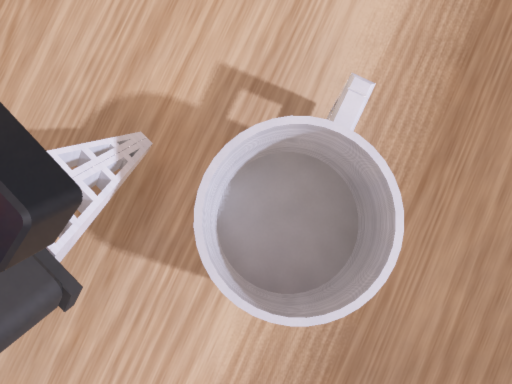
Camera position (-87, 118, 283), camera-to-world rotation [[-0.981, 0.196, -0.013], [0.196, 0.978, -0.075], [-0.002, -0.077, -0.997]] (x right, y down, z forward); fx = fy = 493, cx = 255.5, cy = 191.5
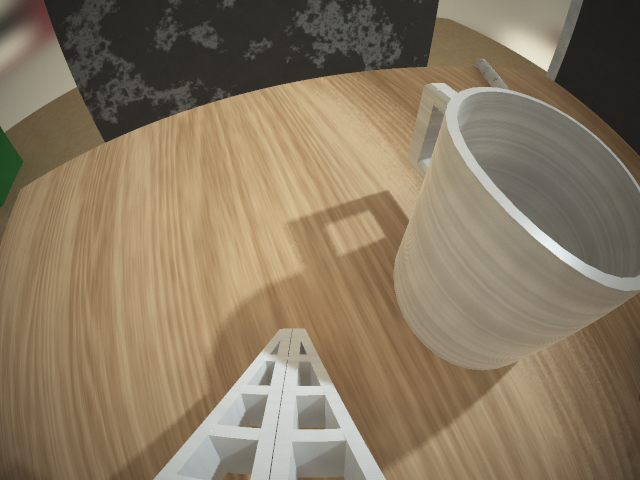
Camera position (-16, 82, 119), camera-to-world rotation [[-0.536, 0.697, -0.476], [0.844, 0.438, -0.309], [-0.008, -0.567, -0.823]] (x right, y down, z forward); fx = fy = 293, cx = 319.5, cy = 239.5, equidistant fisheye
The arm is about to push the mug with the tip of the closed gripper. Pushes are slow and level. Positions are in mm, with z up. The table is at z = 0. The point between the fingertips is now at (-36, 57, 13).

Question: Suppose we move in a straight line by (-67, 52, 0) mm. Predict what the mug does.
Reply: It slides along with almost no turn.
